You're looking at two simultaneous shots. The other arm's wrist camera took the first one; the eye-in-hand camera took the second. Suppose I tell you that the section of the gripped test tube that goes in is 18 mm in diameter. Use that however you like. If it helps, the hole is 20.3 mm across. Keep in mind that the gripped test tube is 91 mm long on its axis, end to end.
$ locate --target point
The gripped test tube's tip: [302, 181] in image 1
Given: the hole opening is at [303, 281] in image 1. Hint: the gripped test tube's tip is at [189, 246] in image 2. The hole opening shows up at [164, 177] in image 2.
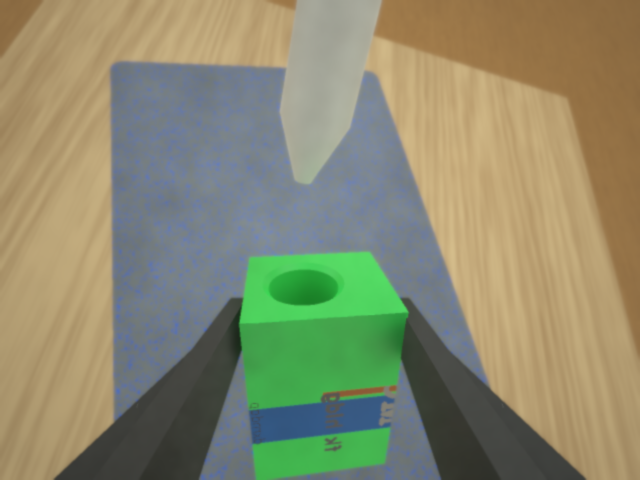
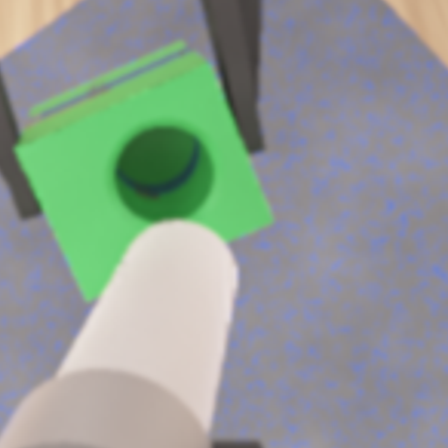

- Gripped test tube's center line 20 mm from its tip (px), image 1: [318, 103]
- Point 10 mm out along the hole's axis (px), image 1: [303, 250]
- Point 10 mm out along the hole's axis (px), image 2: [168, 188]
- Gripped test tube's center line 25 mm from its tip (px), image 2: [172, 295]
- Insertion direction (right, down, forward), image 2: [0.00, -0.28, 0.96]
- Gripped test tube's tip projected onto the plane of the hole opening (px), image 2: [175, 209]
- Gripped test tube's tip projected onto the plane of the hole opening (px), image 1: [303, 269]
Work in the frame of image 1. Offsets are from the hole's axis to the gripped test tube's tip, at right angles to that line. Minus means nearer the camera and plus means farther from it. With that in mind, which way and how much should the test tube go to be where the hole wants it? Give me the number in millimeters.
-7 mm
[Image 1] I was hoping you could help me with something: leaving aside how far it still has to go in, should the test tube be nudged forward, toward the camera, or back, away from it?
forward
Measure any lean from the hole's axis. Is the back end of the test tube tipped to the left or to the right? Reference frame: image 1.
right
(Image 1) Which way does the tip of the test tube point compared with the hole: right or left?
Left
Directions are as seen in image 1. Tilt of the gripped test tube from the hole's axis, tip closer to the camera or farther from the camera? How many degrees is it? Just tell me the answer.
3° farther
